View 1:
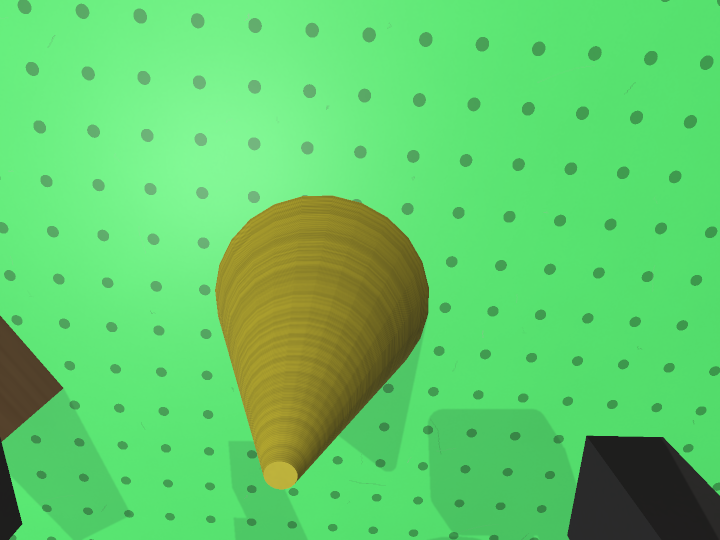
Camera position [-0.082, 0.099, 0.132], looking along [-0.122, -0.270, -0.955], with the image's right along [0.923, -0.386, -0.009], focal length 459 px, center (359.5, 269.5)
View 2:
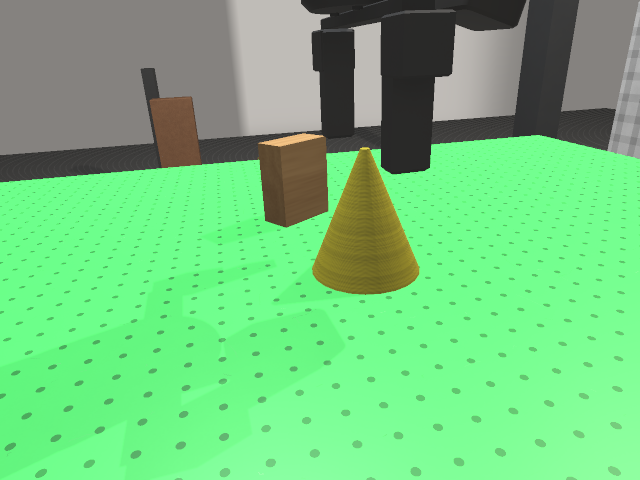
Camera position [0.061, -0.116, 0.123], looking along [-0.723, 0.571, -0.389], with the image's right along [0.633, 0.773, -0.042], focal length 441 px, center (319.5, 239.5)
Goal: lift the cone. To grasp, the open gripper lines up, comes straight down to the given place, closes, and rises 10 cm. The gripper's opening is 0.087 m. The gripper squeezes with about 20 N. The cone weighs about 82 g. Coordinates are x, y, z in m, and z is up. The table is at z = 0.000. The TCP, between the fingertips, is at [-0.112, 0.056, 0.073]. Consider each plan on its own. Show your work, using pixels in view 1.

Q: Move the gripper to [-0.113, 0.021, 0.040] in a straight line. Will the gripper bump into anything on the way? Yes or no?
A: Path of the gripper's tip: [294, 473] to [369, 485]
Height above the table: 0.073 m to 0.040 m
Nothing is in the way.
Answer: No

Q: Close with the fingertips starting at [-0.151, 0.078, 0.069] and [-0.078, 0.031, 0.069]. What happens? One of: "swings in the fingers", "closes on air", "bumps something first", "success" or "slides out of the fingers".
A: Open fingertips: [16, 428] and [538, 506]
Their height above the table: 0.069 m
Way in: clear.
The fingers overlap it by 0.004 m from their tips.
Width at the pads: 0.006 m
Once gripped, the pads press on it about 20° from head-on.
Weight: about 82 g
Center of mass: [315, 329], 0.000 m horizontally from the middle of where it's gripped
The pads can hold that.
Answer: success

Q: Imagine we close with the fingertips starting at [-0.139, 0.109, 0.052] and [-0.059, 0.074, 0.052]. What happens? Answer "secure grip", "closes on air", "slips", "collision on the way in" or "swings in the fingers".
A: Open fingertips: [46, 206] and [539, 215]
Their height above the table: 0.052 m
Way in: clear.
Between the pads: nothing. They close 0.016 m to the side of it.
Answer: closes on air
